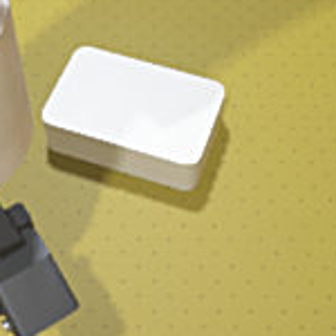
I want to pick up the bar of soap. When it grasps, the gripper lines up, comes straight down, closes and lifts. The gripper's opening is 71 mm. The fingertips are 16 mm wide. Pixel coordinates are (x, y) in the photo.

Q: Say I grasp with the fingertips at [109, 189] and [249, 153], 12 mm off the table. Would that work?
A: No.
